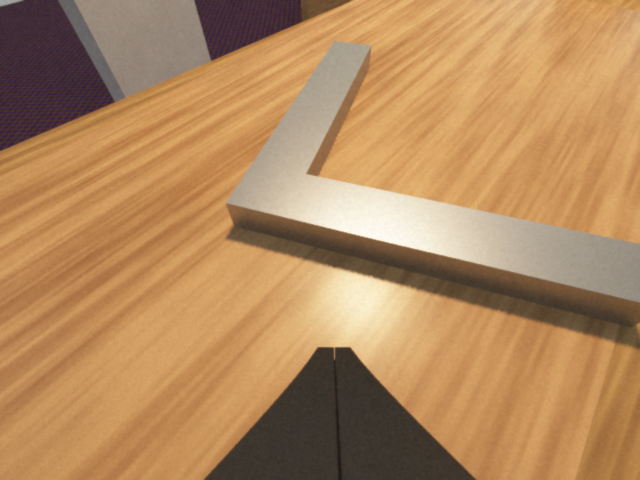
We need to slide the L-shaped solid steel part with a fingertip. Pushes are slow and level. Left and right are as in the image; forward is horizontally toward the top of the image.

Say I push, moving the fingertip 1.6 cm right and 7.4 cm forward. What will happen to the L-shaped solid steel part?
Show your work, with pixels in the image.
The push goes from [333, 359] to [363, 197].
In the image, it goes mostly up.
The center of mass is at [365, 164].
The push's line passes through the center of mass.
Pushing up, through the center of mass, slides it with almost no turn.
Answer: It slides along with almost no turn.
